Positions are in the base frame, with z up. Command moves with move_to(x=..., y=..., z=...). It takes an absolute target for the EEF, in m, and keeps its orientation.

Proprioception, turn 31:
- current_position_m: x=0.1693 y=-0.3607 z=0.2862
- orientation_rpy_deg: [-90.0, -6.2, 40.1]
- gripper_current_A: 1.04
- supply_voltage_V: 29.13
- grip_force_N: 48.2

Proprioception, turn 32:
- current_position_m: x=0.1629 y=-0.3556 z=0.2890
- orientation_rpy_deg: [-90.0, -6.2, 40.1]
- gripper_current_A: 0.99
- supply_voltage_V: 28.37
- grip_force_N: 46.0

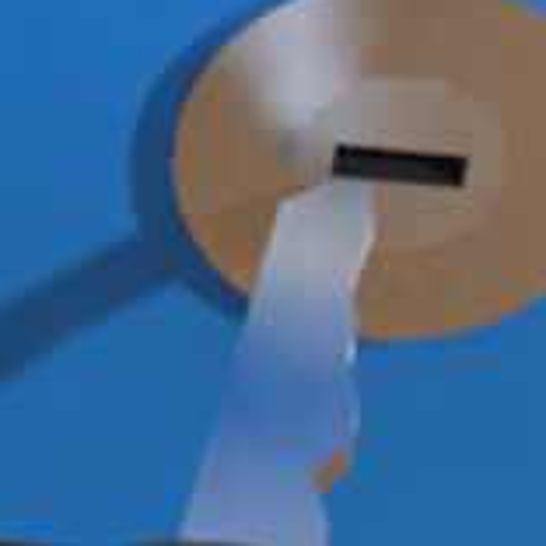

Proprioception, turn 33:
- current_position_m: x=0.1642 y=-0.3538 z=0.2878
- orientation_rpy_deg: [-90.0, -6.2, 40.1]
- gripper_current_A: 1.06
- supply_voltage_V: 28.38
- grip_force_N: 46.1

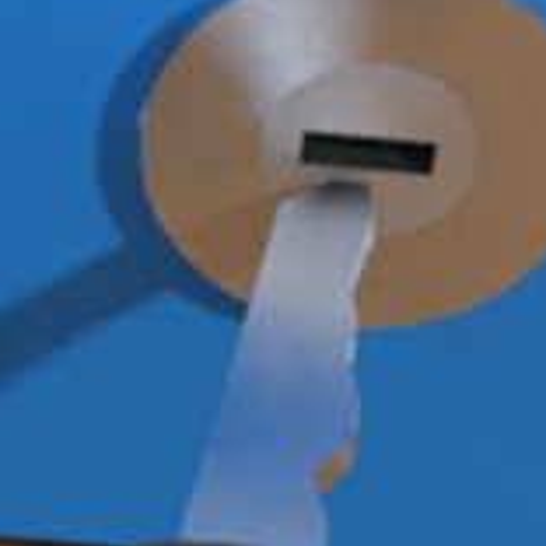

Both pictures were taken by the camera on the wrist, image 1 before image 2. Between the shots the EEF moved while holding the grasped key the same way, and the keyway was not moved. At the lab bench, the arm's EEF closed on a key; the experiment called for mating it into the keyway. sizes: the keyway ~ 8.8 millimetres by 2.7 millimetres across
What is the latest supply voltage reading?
28.38 V
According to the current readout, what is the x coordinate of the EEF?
0.1642
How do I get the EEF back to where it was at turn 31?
move_to(x=0.1693, y=-0.3607, z=0.2862)
